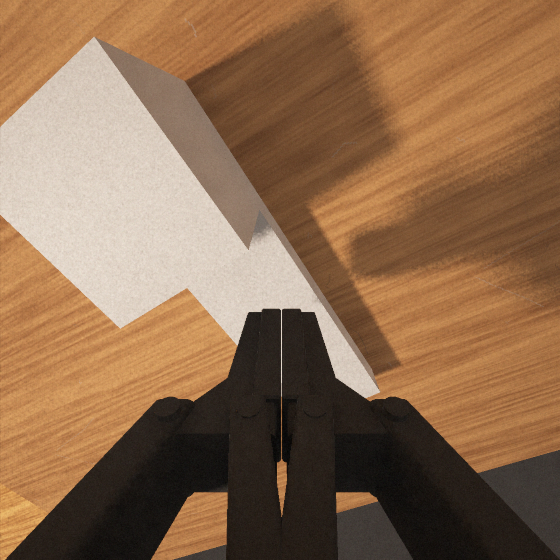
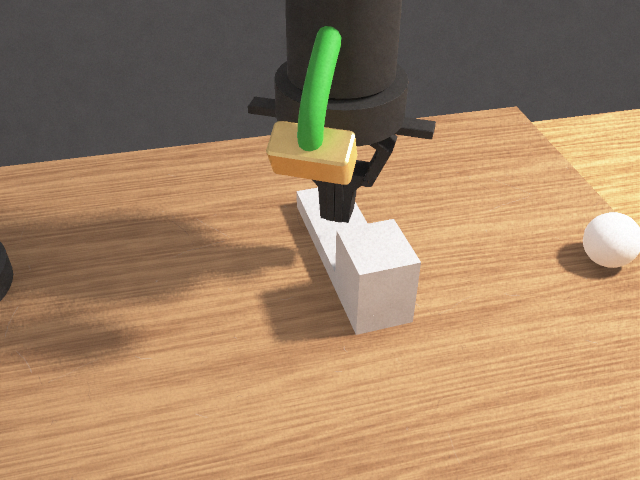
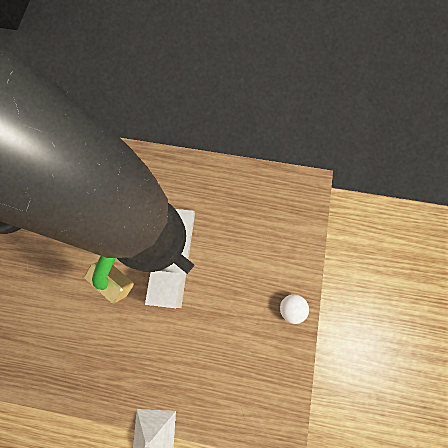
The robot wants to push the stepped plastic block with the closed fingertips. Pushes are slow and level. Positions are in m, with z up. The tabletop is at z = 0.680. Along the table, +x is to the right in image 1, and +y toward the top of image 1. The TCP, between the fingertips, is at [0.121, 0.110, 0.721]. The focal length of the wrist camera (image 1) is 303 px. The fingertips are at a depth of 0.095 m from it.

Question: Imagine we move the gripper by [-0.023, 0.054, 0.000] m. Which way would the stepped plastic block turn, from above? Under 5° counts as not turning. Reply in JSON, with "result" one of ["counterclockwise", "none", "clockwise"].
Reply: {"result": "counterclockwise"}
